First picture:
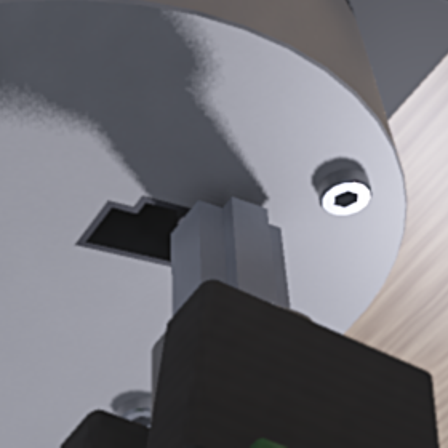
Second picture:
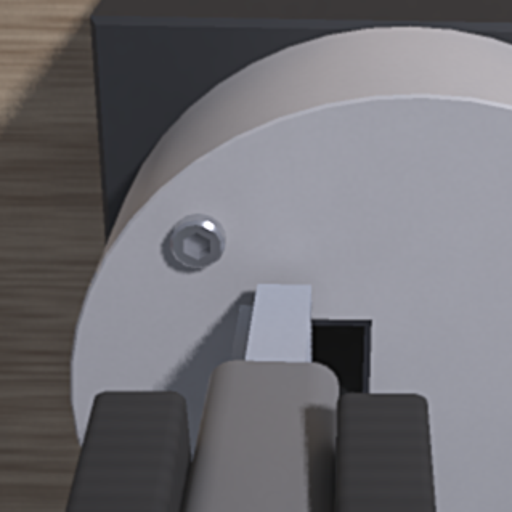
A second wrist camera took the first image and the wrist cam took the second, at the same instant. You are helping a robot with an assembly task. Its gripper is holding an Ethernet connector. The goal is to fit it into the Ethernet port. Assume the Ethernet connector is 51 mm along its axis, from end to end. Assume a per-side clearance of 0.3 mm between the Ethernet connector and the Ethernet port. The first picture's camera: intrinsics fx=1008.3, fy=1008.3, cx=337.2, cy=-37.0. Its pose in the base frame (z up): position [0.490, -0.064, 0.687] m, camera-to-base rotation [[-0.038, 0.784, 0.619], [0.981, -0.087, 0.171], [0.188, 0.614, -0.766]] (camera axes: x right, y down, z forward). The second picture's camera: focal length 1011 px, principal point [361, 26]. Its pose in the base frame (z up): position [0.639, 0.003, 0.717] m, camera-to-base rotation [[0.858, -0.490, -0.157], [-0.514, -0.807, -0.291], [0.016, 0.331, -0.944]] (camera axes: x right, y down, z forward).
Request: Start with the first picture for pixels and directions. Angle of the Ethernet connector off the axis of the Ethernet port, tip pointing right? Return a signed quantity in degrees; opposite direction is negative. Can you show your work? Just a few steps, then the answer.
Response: Tip at [226, 229]
10 mm back along its center line: [230, 297]
If it were straight, that would be at [235, 300]
The difference has a component of 4.5 px left
At about 8.81 px/mm, that's 4.5 / 8.81 = 0.5 mm
Its rear end leans asin(0.5 / 10) = 3° that way, so its tip points right
=> +3

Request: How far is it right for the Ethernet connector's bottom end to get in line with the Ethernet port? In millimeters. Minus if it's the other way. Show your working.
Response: Tip at [226, 229], Ethernet port at [143, 235]
Gap along the axis ≈ 1.7 mm
Pushed straight in, it lands at [225, 218]
Its miss has a component of 82.7 px right
Scale that way ≈ 8.24 px/mm
Offset = 82.7 / 8.24 = 10.0 mm
=> -10.0

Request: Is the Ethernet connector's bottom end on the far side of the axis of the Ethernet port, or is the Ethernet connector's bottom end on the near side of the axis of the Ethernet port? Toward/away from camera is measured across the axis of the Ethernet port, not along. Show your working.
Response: The first picture: tip at [226, 229], Ethernet port at [143, 235]
The second picture: tip at [285, 321], Ethernet port at [336, 364]
Let g be the gap along the axis, d the offset away from the first picture's camera, and s the offset to the right in the first picture
s ≈ 10.0 mm
In the first picture it looks 0.3 mm out along the axis: 0.8 g + 0.6 d - 0.03 s = 0.3
In the second picture it looks -5.1 mm out along the axis: 0.61 g - 0.42 d - 0.67 s = -5.1
Solving: g = 1.7 mm, d = -1.3 mm
=> Near side
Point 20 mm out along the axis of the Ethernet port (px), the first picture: [151, 387]
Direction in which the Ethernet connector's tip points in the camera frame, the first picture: [-0.14, -0.57, 0.81]
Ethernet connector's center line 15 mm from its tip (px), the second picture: [274, 411]
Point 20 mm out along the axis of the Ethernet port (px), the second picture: [334, 482]
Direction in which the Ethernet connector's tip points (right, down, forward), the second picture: [0.01, -0.40, 0.92]
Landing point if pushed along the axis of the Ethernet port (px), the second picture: [285, 312]
